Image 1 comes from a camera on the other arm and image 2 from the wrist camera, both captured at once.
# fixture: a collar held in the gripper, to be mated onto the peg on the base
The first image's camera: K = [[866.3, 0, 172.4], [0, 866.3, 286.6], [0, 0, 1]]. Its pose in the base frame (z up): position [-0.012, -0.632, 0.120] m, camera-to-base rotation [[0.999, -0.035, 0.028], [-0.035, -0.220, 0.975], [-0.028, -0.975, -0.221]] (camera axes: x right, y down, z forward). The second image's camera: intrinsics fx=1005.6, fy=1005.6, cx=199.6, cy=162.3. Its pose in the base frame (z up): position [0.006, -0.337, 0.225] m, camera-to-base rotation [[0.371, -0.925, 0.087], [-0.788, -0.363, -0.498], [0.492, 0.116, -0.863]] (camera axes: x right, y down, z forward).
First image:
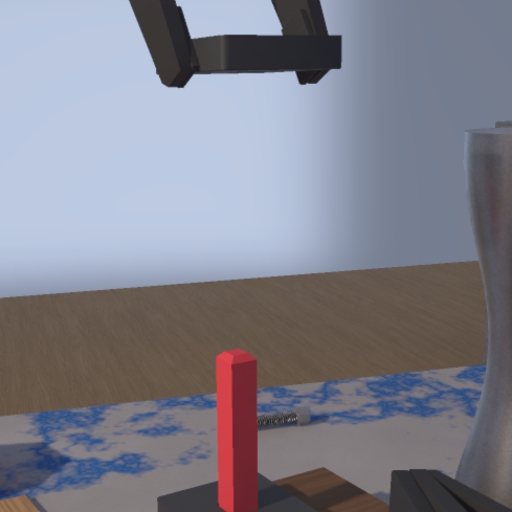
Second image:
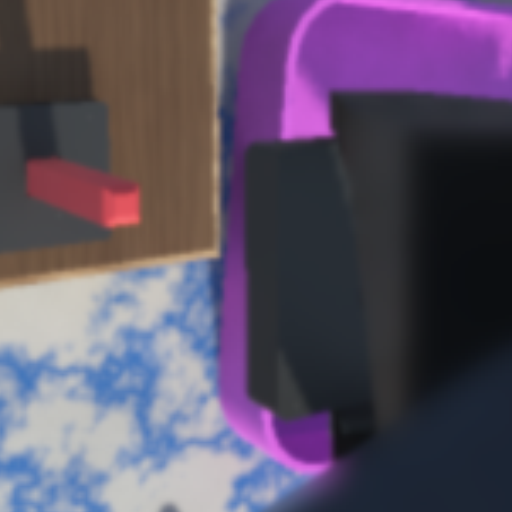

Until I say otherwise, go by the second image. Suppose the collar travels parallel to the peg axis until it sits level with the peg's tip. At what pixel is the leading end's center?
(123,186)
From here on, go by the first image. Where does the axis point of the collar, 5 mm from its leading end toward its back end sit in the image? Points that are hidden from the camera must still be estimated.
(245,50)
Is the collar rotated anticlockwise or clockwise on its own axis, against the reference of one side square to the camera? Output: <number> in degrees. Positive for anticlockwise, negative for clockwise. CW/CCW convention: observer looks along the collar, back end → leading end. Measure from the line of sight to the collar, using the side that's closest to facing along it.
33
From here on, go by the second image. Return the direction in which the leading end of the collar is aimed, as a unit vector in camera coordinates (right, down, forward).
[-0.49, -0.12, 0.86]
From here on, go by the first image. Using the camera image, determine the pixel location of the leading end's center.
(246,72)
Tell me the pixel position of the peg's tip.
(236,352)
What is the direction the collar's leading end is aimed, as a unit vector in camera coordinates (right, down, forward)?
[0.03, 0.97, 0.22]
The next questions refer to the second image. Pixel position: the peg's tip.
(125,205)
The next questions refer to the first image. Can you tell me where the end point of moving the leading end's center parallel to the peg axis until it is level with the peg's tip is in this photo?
(248,349)
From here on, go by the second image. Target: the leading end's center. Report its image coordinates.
(350,258)
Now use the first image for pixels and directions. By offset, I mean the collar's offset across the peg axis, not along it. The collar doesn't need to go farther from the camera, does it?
No, it doesn't.
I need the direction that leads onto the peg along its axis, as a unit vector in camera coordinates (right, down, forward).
[0.03, 0.97, 0.22]
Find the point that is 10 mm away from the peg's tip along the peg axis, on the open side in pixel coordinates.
(235,313)
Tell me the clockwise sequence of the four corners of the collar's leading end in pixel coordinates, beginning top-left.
(153,75), (223,70), (344,68), (264,73)
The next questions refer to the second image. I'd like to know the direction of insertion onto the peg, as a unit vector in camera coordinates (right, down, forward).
[-0.49, -0.12, 0.86]
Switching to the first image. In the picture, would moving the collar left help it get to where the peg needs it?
Yes
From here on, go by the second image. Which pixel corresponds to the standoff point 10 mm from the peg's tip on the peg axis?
(148,214)
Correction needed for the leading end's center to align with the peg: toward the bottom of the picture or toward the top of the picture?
Down
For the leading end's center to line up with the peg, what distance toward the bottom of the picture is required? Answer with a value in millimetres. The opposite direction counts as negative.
3
